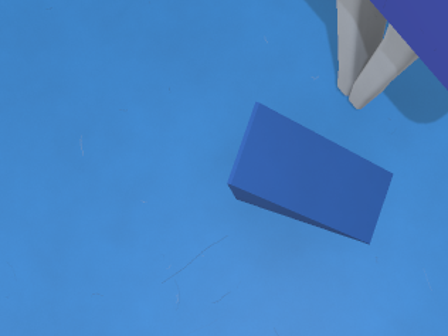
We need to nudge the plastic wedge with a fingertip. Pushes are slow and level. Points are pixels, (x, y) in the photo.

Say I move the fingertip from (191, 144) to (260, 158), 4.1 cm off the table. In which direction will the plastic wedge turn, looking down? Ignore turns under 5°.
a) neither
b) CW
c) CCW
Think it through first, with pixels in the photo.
In the photo, it goes mostly right.
The center of mass is at (295, 174). Projected to the push's height, it's at (296, 164).
The push's line passes through the center of mass.
Pushing right, through the center of mass, slides it with almost no turn.
Answer: a
